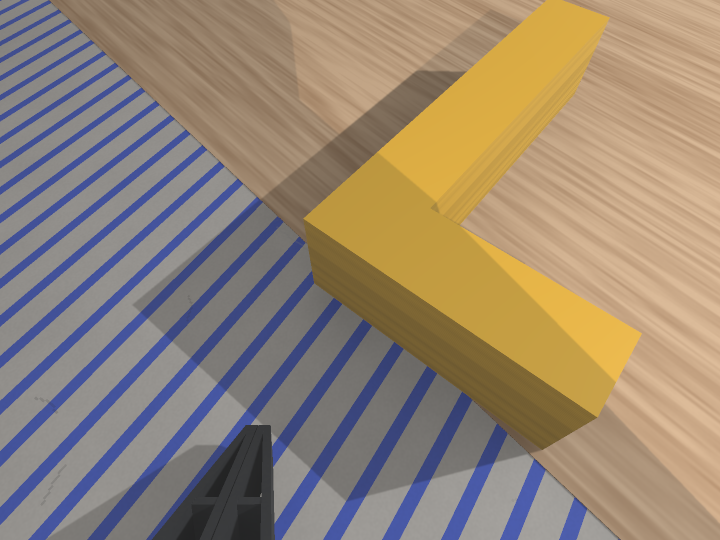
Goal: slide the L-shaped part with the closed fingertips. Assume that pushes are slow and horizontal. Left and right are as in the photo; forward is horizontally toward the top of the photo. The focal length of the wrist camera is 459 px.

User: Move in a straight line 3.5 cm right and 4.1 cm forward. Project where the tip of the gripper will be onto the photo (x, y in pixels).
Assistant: [396, 293]

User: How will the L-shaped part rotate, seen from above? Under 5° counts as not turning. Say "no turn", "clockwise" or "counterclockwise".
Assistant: no turn

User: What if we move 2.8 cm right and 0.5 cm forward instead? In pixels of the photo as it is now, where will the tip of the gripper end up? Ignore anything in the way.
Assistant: [377, 424]

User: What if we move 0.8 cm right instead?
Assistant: [292, 444]

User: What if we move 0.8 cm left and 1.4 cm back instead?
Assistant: [217, 511]
